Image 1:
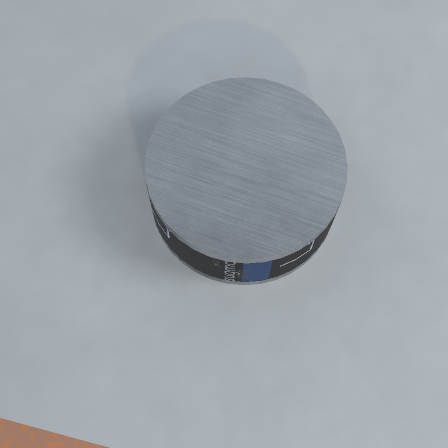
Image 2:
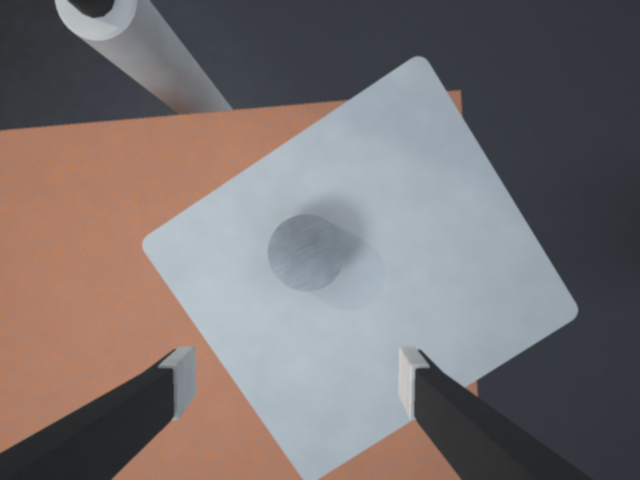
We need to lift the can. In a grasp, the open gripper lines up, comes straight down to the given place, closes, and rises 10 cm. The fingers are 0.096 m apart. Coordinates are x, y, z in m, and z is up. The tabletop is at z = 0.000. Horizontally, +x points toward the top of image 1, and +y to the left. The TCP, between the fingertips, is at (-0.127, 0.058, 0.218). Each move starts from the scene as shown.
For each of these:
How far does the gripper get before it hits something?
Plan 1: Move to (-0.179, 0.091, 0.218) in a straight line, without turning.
All the way
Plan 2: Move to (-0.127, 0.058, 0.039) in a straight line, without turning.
All the way
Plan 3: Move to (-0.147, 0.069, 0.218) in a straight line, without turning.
All the way
